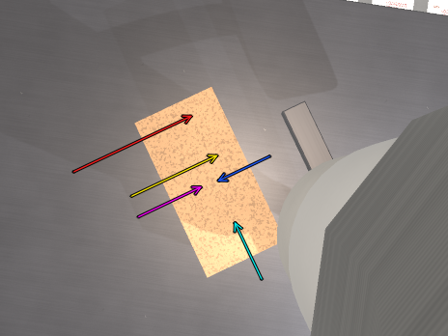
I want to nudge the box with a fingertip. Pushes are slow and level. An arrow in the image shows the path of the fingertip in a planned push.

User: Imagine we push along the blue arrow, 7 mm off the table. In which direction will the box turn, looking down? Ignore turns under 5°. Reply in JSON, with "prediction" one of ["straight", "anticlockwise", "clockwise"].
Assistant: {"prediction": "straight"}
